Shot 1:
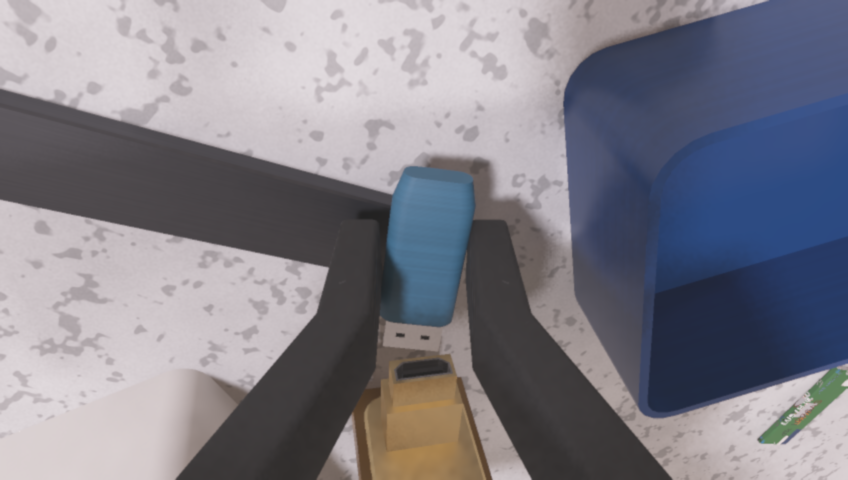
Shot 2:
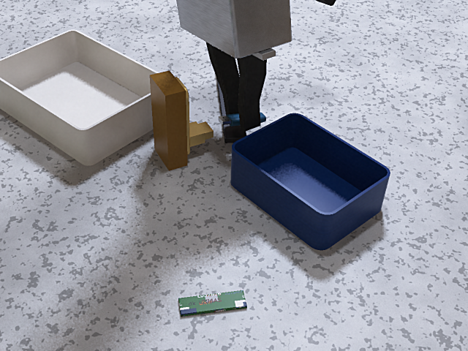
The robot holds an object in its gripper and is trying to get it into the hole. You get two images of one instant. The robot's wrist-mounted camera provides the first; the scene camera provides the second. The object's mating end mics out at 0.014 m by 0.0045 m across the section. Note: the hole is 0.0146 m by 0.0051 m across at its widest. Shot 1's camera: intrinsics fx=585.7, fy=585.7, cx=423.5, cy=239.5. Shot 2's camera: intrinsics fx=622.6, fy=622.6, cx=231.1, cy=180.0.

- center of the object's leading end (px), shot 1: (410, 343)
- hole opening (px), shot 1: (422, 368)
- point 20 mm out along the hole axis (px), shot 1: (426, 316)
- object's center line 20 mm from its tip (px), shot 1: (421, 279)
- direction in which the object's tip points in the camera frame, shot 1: [-0.14, 0.85, 0.50]
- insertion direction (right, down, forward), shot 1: [-0.04, 0.79, 0.61]
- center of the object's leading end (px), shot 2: (220, 121)
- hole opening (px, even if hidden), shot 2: (209, 129)
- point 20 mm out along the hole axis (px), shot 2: (227, 124)
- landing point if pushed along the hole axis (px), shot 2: (207, 124)
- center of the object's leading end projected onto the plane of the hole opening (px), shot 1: (409, 379)
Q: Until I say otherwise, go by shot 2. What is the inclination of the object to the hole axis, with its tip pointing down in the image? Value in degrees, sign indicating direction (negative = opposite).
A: -9
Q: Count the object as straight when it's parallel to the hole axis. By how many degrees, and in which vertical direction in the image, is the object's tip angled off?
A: 9° up
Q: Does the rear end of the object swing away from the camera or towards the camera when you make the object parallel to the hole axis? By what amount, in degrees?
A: 1 degree away
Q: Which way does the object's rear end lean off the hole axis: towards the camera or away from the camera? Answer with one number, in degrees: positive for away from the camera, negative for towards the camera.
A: -1
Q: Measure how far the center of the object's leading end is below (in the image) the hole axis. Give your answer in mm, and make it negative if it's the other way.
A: -5.1
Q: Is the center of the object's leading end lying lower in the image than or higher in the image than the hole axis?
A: higher
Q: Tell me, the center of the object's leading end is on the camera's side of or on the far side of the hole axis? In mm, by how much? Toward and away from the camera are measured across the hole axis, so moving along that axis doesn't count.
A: 1.5 mm to the far side
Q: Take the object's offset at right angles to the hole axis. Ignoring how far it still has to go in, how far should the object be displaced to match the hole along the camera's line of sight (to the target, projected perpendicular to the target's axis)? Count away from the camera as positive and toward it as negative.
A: -1.5 mm
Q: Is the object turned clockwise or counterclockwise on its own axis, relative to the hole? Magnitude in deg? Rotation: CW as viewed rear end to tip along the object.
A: 11 degrees clockwise
